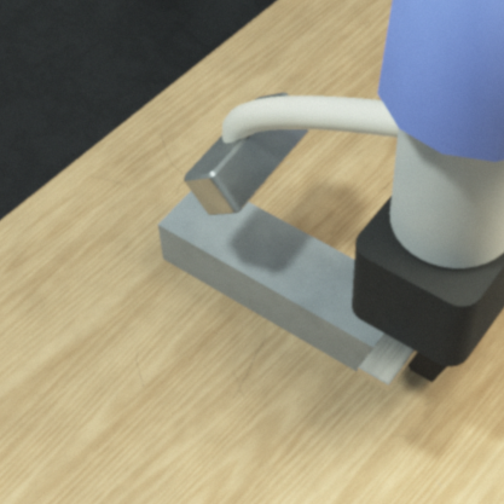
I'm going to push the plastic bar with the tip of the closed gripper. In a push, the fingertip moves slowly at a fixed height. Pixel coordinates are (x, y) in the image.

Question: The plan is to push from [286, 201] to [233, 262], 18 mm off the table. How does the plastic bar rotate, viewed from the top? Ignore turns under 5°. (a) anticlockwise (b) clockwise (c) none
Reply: a
